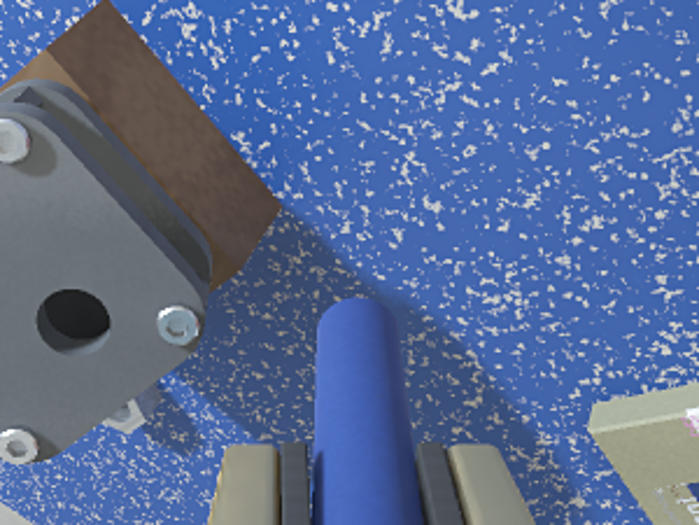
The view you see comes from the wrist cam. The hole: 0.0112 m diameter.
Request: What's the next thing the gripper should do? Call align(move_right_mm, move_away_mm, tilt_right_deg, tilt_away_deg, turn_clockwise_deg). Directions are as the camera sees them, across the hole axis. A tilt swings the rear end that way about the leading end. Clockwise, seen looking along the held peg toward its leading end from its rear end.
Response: align(-36.4, 21.0, 3, -4, 0)
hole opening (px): (73, 323)
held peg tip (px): (357, 333)
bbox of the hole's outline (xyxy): [36, 288, 110, 356]
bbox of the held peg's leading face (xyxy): [316, 297, 398, 368]
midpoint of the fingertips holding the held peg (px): (359, 475)
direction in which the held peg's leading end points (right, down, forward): [0.06, -0.42, 0.90]
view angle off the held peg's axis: 30 degrees

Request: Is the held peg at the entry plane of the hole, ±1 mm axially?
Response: no
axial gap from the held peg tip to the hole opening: 34.2 mm
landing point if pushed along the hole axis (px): (337, 231)
